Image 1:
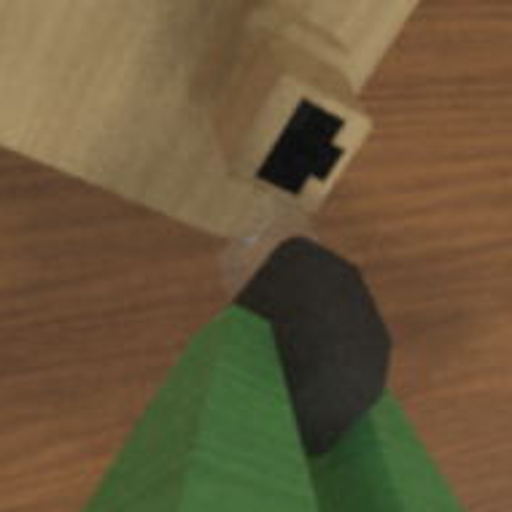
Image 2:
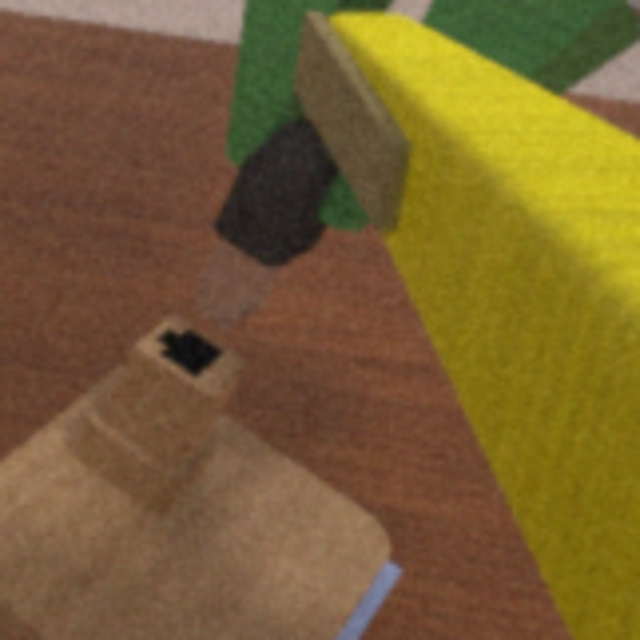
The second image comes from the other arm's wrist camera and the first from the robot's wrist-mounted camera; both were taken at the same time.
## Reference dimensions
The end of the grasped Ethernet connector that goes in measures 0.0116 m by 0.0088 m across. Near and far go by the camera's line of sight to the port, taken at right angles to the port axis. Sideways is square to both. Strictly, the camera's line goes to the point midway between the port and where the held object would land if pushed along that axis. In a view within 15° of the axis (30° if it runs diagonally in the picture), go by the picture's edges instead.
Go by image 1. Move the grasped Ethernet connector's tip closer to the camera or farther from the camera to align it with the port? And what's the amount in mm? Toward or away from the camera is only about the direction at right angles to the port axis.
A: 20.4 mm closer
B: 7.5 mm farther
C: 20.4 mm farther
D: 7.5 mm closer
D

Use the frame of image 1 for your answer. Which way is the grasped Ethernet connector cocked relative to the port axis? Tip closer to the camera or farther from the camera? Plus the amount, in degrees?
0.0°

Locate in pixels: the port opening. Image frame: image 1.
(299, 149)

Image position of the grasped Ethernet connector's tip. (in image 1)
(261, 236)

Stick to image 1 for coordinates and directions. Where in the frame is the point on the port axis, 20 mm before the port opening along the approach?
(338, 232)

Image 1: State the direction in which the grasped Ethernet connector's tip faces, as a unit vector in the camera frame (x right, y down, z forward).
[-0.22, -0.69, 0.69]

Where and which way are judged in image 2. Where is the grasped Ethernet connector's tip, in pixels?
(227, 310)

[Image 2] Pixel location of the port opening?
(192, 353)

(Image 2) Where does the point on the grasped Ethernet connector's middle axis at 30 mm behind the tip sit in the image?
(302, 161)

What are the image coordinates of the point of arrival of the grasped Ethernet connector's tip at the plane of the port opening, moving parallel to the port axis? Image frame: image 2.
(218, 327)

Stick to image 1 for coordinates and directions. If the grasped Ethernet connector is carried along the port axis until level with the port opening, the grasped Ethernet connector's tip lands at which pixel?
(256, 221)

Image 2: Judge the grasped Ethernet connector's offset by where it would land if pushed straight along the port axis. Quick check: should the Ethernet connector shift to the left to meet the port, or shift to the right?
It should shift to the left.

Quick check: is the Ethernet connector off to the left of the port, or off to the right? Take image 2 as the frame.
It's off to the right.
